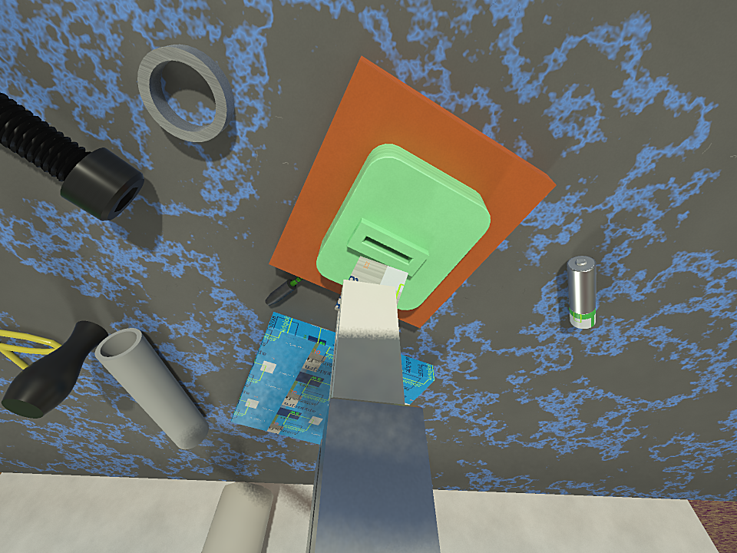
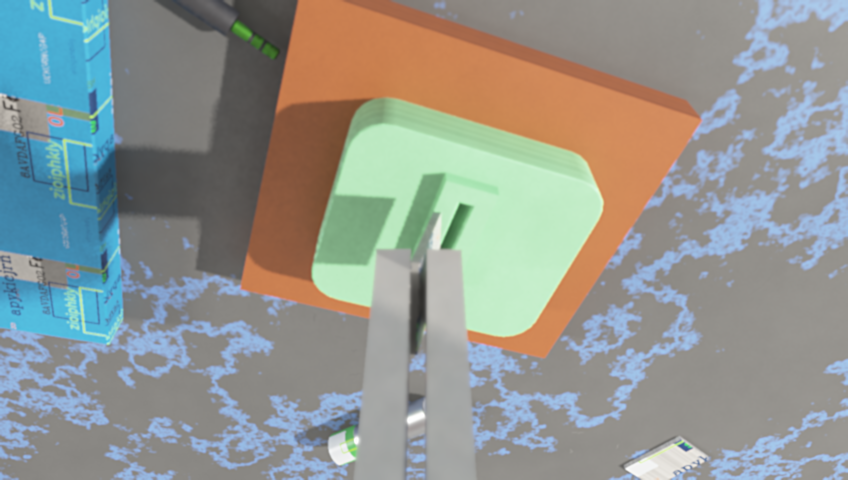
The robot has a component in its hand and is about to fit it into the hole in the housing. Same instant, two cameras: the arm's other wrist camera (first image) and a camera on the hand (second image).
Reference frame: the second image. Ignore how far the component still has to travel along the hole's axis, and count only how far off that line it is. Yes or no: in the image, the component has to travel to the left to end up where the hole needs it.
No

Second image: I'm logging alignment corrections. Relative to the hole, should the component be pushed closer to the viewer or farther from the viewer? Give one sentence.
It should be pushed farther from the viewer.

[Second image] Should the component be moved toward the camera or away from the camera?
away from the camera

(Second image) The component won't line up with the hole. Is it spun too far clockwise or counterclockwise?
It's spun 17.7° too far counterclockwise.

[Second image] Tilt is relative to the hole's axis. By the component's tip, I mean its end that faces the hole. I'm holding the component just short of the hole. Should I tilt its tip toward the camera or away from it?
Toward the camera.

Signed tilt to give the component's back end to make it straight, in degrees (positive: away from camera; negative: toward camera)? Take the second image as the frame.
+14.9°

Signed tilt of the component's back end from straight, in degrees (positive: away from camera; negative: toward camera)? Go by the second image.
-14.9°

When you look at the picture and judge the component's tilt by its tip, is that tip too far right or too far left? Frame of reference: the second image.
The tip is too far right.

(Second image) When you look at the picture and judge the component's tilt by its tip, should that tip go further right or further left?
The tip should go further left.
